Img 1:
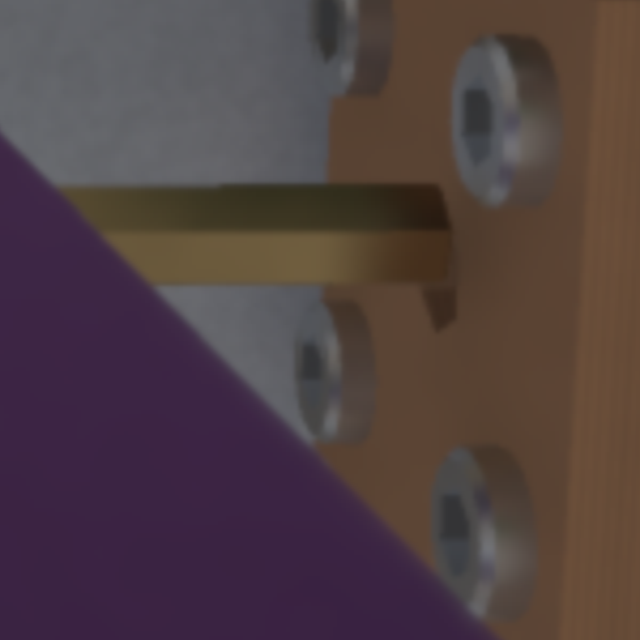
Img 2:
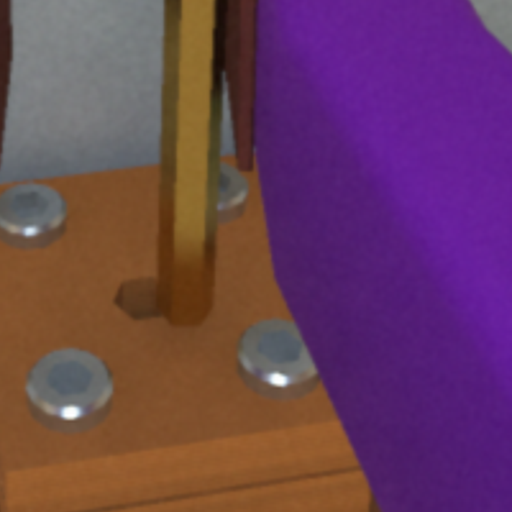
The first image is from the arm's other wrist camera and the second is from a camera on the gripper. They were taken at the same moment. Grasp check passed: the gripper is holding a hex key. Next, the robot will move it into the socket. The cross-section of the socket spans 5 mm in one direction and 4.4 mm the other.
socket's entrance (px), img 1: [439, 273]
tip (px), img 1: [435, 234]
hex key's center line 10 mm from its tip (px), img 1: [182, 235]
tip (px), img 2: [184, 309]
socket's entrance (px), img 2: [143, 298]
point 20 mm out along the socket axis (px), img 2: [145, 85]
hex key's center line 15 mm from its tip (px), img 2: [190, 153]
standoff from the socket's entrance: 1 mm
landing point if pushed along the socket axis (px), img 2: [184, 322]
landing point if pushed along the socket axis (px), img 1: [468, 234]
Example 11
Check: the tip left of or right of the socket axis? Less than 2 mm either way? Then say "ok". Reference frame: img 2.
right
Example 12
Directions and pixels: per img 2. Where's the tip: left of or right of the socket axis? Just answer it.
right
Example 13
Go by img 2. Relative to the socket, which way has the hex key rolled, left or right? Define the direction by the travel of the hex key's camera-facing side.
left
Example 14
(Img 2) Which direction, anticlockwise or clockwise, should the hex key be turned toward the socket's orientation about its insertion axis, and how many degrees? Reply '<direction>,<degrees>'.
anticlockwise,11.7
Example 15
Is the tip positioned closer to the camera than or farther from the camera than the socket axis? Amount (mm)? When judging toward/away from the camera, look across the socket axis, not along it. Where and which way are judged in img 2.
2 mm closer
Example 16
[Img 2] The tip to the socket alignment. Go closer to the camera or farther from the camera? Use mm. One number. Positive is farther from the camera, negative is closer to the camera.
2
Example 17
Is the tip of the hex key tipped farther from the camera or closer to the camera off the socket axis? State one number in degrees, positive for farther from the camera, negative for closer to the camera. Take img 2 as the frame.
2.1
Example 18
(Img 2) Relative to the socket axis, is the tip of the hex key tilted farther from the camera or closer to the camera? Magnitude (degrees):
2.1 degrees farther
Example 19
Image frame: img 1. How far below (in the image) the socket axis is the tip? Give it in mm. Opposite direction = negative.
-2
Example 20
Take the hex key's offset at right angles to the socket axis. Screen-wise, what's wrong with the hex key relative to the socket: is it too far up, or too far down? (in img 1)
It's too far up on the screen.
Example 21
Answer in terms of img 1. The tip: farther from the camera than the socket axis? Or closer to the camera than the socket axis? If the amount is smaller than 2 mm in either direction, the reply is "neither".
closer
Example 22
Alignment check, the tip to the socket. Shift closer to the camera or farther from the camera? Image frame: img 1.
farther
